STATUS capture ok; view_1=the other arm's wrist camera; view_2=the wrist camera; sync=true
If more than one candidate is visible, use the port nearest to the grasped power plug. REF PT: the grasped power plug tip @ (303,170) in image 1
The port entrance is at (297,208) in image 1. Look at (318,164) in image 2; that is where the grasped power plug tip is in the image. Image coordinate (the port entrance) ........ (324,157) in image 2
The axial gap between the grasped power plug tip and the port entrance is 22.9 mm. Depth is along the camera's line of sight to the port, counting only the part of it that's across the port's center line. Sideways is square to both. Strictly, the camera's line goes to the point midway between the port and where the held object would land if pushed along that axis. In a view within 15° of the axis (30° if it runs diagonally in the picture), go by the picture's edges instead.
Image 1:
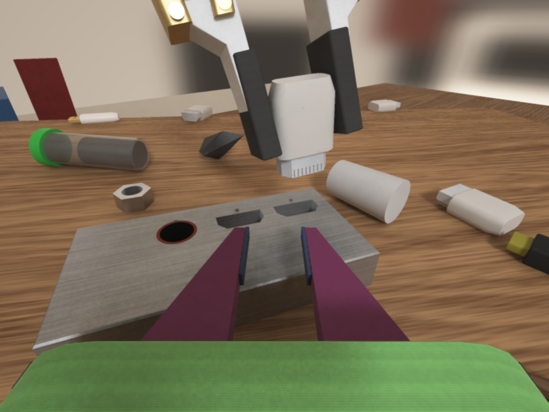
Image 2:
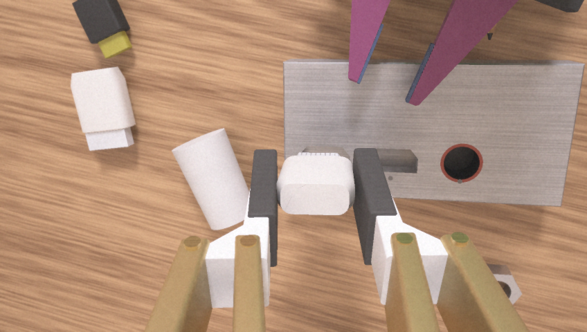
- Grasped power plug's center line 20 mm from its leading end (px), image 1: (302,127)
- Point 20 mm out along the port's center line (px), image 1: (299,172)
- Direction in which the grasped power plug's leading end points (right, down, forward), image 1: [0.08, 0.83, 0.55]
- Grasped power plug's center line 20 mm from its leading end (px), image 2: (316,180)
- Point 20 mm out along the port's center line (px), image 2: (319,171)
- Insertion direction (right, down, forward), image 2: [0.17, -0.29, 0.94]
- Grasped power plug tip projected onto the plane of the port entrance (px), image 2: (324,150)
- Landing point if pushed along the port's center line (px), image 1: (300,211)

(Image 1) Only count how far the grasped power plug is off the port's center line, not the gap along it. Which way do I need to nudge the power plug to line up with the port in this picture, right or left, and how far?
Left, 2 mm

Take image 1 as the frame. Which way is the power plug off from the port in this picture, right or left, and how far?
Right, 2 mm

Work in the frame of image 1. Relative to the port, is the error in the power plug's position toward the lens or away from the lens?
Toward the lens

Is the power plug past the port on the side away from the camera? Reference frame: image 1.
No

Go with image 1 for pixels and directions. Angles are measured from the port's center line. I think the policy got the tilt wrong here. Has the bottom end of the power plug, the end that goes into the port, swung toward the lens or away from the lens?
away

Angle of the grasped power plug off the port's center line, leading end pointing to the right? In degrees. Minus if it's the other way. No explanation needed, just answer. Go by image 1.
5

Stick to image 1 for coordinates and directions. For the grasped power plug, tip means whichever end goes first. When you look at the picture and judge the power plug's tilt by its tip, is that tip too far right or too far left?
The tip is too far right.

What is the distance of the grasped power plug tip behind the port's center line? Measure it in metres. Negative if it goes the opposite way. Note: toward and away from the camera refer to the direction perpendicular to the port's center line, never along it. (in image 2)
-0.003

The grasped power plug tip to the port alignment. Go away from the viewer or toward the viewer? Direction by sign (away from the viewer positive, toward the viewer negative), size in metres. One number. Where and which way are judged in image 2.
0.003
